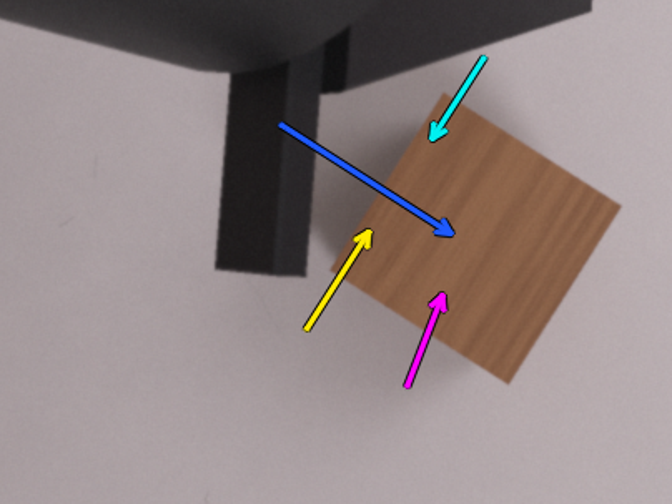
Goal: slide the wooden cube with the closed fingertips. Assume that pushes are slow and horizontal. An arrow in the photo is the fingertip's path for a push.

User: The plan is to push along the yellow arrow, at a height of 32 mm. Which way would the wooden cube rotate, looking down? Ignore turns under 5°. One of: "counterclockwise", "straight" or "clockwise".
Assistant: clockwise

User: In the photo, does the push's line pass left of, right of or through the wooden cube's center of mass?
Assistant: Left of it

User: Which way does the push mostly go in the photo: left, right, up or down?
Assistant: up

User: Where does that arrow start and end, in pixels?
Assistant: From [306, 329] to [368, 231]
